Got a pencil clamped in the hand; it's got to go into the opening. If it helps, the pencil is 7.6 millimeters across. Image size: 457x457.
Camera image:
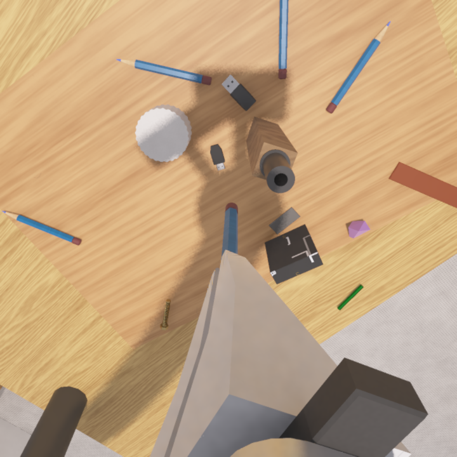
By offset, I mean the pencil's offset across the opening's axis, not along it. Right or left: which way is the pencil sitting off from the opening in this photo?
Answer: left
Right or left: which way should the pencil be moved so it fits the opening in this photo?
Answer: right
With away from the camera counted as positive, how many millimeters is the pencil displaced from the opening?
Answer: 7.8 mm
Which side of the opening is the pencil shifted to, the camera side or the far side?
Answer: The far side, 7.8 mm.
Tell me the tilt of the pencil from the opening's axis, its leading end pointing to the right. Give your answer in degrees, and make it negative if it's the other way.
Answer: 1
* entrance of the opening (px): (280, 179)
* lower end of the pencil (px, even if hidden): (231, 207)
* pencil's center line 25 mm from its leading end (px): (230, 224)
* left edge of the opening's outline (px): (274, 181)
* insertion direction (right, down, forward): [0.01, -0.43, 0.90]
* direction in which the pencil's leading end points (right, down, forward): [0.02, -0.42, 0.91]
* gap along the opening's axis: 11.0 mm
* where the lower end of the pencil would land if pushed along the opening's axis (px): (231, 201)
